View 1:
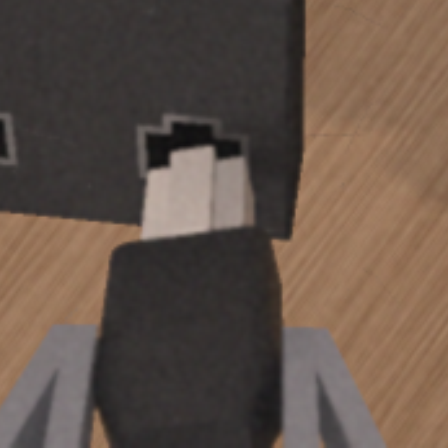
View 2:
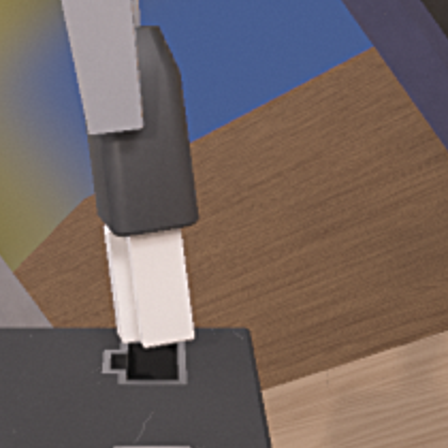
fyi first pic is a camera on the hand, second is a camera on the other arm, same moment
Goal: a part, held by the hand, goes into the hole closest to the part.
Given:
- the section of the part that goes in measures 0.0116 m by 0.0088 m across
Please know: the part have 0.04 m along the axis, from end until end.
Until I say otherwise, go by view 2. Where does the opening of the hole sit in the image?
(152, 361)
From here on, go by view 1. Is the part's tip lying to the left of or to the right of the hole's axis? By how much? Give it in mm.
right, 1.7 mm
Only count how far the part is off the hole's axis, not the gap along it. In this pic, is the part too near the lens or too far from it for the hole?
Too far
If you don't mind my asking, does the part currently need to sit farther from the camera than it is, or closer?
closer
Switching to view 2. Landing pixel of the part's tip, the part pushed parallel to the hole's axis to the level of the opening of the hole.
(161, 356)
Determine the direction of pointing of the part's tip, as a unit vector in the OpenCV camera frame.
[0.13, 0.99, 0.02]
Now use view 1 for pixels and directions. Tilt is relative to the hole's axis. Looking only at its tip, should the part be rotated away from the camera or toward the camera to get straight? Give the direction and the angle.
Toward the camera, 8°
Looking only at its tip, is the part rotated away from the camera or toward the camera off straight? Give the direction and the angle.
Away from the camera, 8°
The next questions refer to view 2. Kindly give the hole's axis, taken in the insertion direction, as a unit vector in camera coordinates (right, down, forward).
[0.01, 0.99, 0.15]
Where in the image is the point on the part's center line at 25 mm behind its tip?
(137, 145)
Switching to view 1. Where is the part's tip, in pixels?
(201, 184)
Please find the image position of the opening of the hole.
(193, 156)
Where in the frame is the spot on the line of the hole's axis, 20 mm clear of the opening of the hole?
(163, 284)
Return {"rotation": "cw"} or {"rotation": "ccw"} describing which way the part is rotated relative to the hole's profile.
{"rotation": "ccw"}
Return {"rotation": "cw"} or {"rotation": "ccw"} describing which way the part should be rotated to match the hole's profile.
{"rotation": "cw"}
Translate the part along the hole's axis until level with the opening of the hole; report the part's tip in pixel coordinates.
(206, 164)
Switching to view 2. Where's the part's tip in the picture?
(161, 332)
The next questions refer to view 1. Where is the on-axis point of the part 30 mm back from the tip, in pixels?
(190, 373)
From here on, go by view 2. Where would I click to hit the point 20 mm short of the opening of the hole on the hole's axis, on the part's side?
(151, 215)
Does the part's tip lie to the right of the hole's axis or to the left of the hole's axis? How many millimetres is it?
right, 1.2 mm
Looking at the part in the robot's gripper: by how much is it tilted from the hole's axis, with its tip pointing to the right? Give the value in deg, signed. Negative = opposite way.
7
